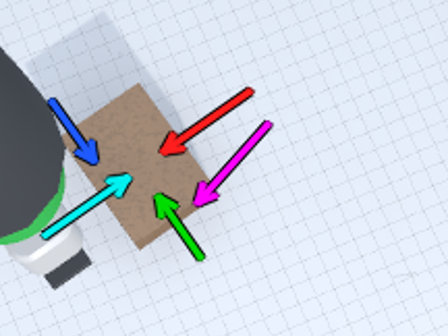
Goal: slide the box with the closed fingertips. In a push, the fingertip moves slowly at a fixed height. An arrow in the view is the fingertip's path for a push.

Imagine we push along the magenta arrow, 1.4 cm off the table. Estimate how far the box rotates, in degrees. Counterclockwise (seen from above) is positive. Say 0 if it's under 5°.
-20
